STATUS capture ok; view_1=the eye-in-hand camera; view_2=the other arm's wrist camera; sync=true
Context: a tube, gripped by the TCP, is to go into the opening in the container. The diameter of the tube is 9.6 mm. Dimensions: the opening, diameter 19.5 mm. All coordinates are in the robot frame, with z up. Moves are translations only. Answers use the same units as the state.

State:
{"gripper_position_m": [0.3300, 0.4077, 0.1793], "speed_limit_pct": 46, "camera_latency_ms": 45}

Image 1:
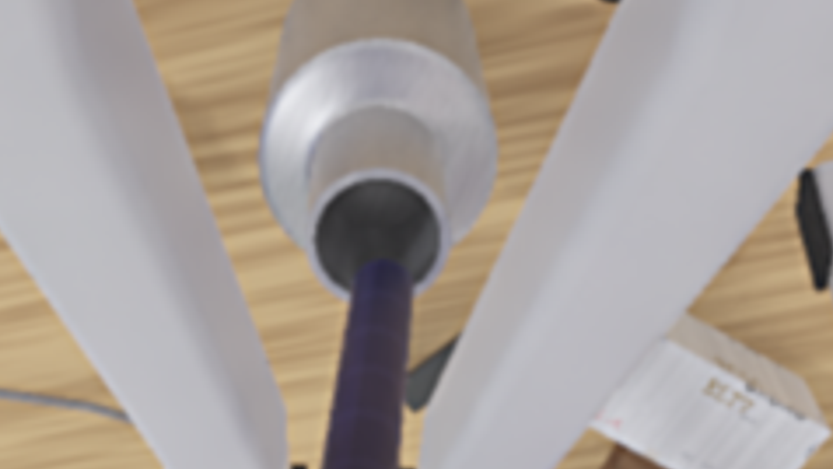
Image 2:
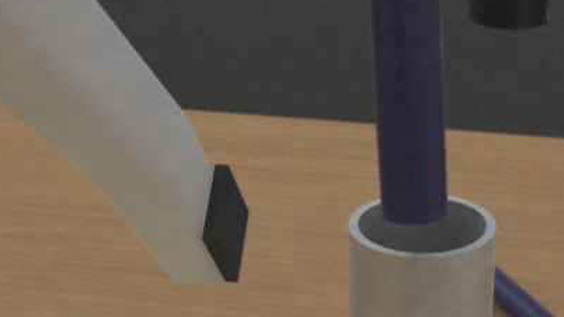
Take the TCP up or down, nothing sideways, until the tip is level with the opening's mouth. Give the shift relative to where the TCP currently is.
[0.0000, 0.0000, -0.0048]
